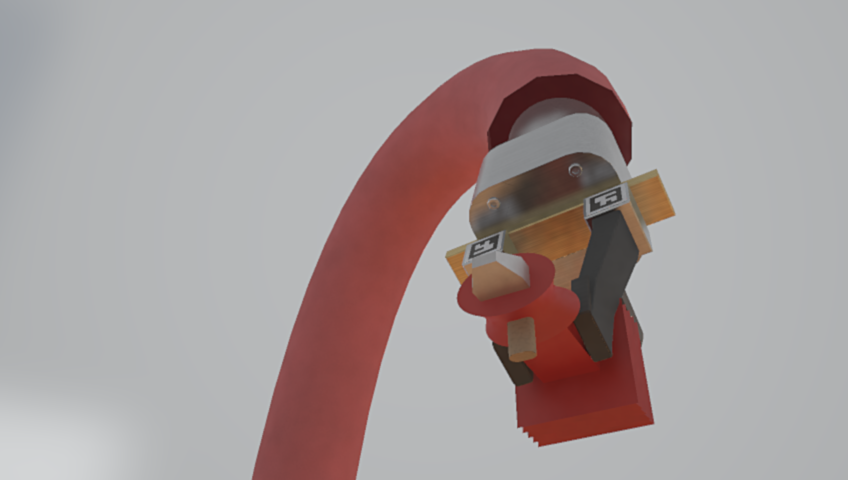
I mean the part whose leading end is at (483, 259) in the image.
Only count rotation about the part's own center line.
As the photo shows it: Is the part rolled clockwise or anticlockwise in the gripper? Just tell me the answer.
Clockwise
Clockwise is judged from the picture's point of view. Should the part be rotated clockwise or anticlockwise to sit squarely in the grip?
Anticlockwise
